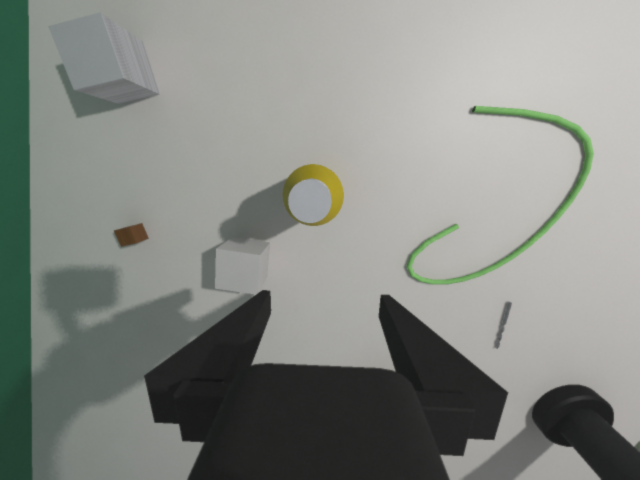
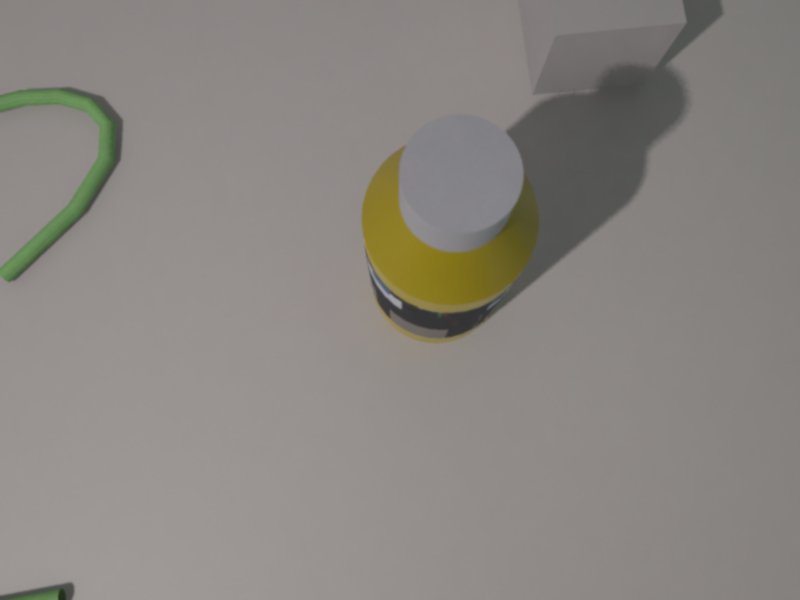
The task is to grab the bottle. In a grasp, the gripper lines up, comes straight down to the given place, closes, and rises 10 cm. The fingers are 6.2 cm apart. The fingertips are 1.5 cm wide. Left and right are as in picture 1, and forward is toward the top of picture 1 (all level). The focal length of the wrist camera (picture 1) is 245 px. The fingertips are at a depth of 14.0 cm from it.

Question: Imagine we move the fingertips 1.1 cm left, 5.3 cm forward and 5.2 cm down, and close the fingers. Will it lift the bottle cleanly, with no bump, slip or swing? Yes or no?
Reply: Yes

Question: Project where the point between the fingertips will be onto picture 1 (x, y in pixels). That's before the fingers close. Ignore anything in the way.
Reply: (311, 199)

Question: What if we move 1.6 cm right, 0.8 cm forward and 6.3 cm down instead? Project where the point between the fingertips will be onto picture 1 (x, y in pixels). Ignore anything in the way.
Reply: (346, 254)

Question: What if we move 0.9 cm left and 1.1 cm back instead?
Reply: (309, 319)

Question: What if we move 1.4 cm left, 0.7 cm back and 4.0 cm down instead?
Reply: (307, 282)

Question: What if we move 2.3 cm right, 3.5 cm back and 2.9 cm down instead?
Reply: (356, 326)
